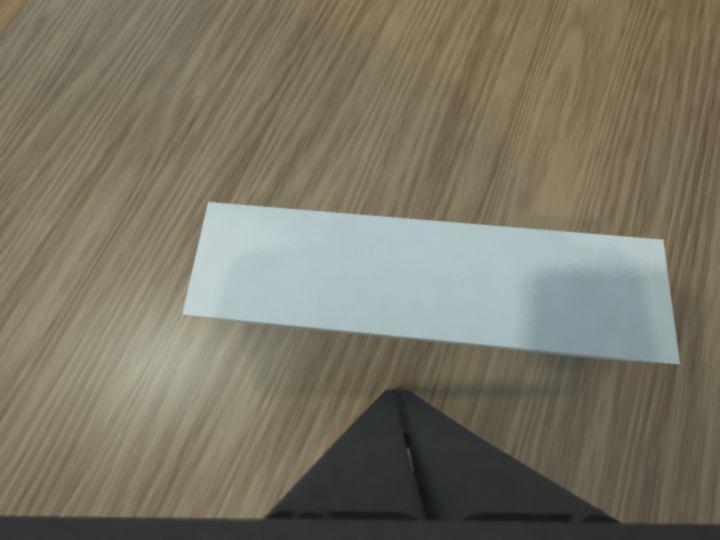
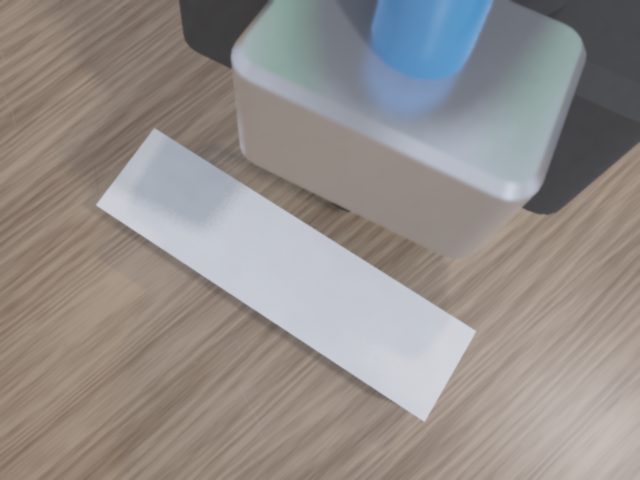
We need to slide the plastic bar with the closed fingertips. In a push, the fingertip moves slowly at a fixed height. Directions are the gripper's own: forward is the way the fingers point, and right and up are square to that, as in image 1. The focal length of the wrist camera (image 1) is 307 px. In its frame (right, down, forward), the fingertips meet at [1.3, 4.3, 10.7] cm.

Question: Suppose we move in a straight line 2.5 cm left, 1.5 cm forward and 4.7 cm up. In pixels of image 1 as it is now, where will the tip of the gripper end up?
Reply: [329, 259]

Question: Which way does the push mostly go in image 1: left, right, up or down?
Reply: up

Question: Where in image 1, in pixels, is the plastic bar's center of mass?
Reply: [417, 285]

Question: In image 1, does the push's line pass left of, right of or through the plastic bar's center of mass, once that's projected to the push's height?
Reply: Left of it

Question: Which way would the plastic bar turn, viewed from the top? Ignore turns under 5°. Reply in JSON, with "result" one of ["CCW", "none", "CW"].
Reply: {"result": "CW"}

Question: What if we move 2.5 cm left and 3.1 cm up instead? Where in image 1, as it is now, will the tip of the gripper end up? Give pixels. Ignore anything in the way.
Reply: [324, 306]

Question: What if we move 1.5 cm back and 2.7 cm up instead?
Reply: [401, 330]

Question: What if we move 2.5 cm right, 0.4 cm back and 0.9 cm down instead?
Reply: [473, 426]

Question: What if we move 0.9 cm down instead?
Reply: [396, 420]
